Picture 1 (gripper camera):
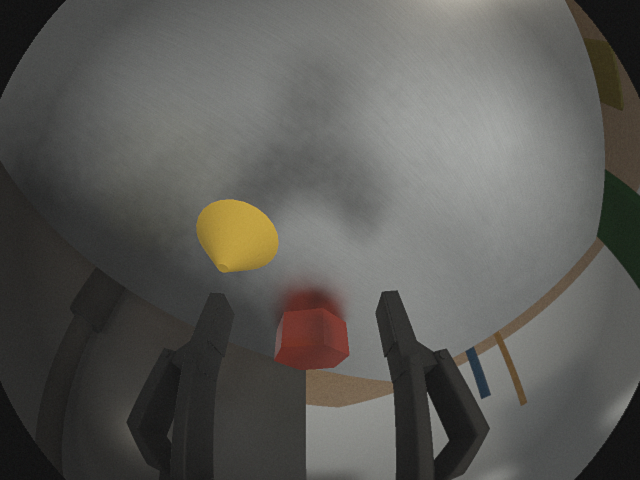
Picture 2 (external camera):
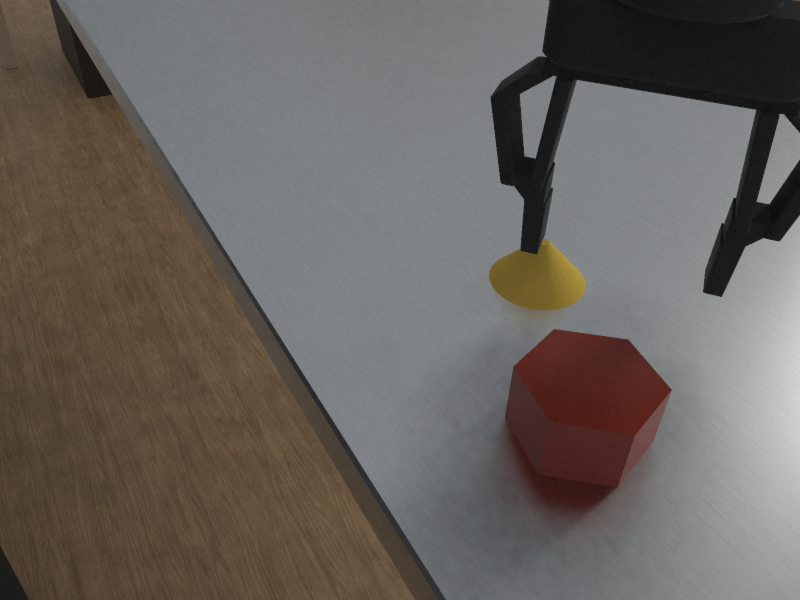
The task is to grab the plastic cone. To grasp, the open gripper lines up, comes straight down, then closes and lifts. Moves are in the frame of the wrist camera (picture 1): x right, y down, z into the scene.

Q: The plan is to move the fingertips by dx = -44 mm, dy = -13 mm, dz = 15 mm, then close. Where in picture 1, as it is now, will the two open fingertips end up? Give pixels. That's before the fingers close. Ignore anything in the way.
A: [183, 275] and [303, 277]

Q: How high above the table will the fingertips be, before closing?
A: 18 mm

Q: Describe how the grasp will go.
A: It slips out of the fingers as they lift.
